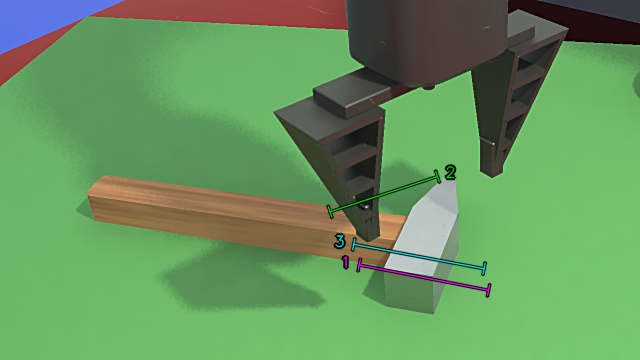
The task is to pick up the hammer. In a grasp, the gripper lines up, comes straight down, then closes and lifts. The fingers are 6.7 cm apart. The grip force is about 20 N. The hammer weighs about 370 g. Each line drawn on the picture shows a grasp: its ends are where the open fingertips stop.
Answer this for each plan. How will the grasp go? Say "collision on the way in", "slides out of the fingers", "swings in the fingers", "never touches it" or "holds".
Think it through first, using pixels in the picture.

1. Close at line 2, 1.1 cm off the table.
Open fingertips: (330, 211) and (437, 176)
Way in: a finger hits the hammer at (315, 204).
Answer: collision on the way in
